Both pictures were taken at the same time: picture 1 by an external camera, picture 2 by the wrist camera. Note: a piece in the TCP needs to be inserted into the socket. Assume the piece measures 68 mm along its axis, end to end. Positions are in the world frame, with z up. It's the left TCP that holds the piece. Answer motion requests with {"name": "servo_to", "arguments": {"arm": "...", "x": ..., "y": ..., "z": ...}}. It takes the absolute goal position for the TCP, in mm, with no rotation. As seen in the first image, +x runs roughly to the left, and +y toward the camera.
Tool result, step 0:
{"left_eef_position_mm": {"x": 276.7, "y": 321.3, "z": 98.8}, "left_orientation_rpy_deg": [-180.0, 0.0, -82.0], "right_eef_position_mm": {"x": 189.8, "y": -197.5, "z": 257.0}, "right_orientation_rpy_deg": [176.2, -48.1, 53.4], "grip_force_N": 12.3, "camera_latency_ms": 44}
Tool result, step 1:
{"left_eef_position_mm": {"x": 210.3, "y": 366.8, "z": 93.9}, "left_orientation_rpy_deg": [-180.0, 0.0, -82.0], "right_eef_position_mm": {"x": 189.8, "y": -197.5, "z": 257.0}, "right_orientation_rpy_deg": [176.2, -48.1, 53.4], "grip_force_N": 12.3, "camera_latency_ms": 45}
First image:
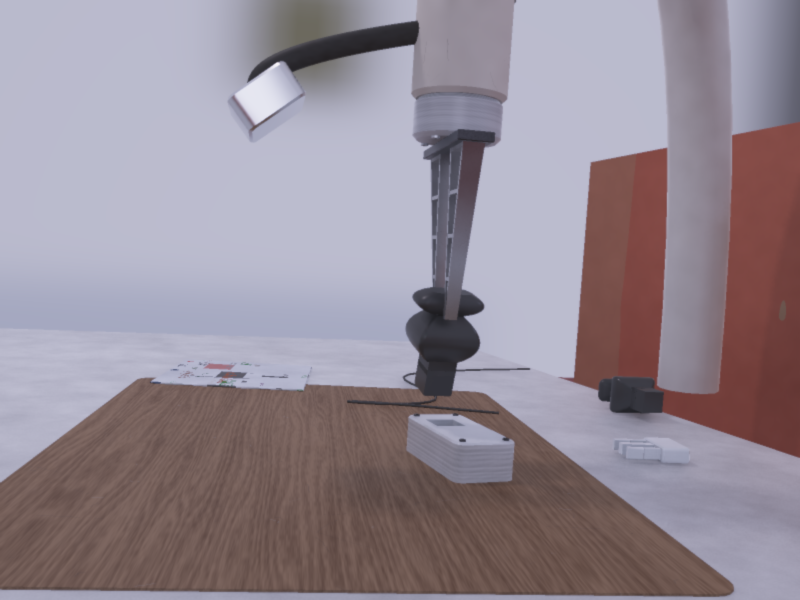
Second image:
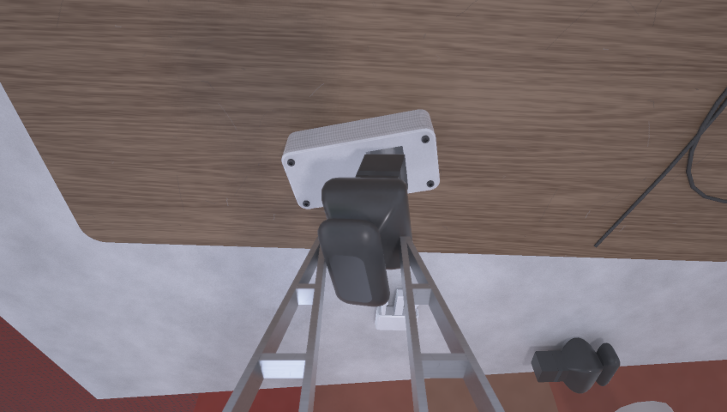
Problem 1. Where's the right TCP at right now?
{"x": 189.8, "y": -197.5, "z": 257.0}
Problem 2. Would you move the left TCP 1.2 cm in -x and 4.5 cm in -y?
{"name": "servo_to", "arguments": {"arm": "left", "x": 198.3, "y": 321.8, "z": 93.9}}
